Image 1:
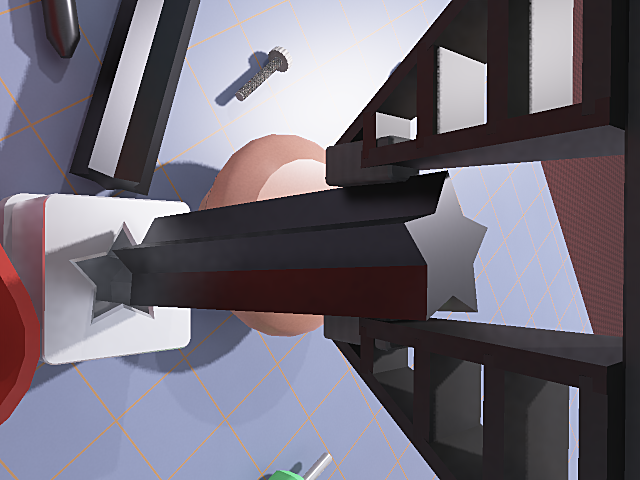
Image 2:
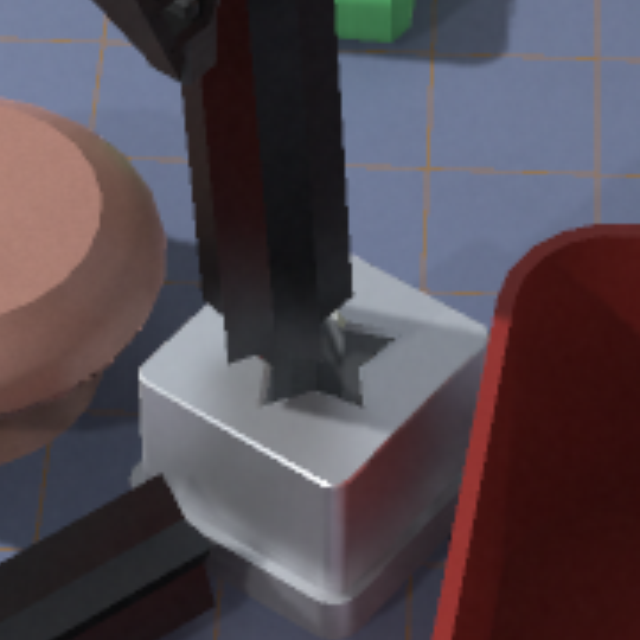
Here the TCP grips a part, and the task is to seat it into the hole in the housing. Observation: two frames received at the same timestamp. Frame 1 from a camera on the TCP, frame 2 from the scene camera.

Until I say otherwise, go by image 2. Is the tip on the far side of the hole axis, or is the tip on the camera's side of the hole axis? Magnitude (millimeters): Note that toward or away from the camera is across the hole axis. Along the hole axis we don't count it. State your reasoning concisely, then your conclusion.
Image 2: tip at (277, 315), hole at (315, 352)
Image 1: tip at (155, 264), hole at (123, 276)
Let g be the gap along the axis, d the offset away from image 2's camera, and s the offset to the right in image 2
s ≈ -5.7 mm
In image 2 it looks 5.4 mm out along the axis: 0.68 g + 0.73 d + 0.01 s = 5.4
In image 1 it looks -3.4 mm across the axis (down is positive): 0.74 d + 0.68 s = -3.4
Solving: g = 7.3 mm, d = 0.6 mm
=> 0.6 mm to the far side
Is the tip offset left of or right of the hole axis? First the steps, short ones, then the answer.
Tip at (277, 315), hole at (315, 352)
Gap along the axis ≈ 7.4 mm
Pushed straight in, it lands at (277, 349)
Its miss has a component of 37.6 px left
Scale that way ≈ 6.64 px/mm
Offset = 37.6 / 6.64 = 5.7 mm
=> left
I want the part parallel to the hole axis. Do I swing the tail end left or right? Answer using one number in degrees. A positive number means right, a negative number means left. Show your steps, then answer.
Tip at (277, 315)
50 mm back along its center line: (257, 72)
If it were straight, that would be at (274, 71)
The difference has a component of 17.2 px left
At about 7.12 px/mm, that's 17.2 / 7.12 = 2.4 mm
Its tail end leans asin(2.4 / 50) = 3° that way, so its tip points right
=> 3
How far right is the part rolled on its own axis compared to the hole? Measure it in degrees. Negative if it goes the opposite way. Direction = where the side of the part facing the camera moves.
0
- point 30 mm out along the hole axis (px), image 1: (184, 280)
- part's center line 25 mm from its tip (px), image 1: (213, 262)
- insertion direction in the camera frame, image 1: [-0.69, 0.02, 0.73]
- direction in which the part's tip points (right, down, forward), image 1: [-0.71, 0.06, 0.70]
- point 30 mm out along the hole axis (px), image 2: (314, 211)
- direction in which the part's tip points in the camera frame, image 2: [0.03, 0.73, 0.69]
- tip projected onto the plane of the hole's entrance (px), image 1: (141, 264)
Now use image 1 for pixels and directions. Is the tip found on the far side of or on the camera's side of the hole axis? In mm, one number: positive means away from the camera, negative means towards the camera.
4.7
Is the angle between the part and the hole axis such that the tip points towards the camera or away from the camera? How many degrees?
2° towards
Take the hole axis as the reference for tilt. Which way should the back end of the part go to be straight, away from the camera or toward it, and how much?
Toward the camera, 2 degrees.
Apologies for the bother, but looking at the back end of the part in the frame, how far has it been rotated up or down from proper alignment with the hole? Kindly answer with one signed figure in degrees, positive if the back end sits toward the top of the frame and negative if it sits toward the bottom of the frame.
+2°
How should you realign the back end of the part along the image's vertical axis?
Tilt it down
